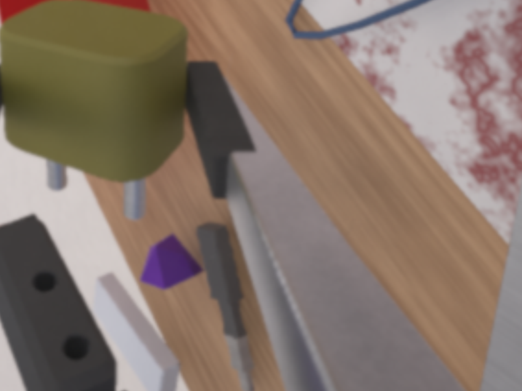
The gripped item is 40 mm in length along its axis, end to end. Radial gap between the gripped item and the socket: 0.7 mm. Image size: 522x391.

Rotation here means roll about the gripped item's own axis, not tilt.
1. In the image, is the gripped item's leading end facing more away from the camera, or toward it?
Away

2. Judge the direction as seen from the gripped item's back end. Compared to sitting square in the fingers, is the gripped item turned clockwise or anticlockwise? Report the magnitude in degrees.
31 degrees clockwise

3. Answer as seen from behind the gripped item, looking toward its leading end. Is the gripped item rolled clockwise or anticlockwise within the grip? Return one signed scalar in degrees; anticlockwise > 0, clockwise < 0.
-31
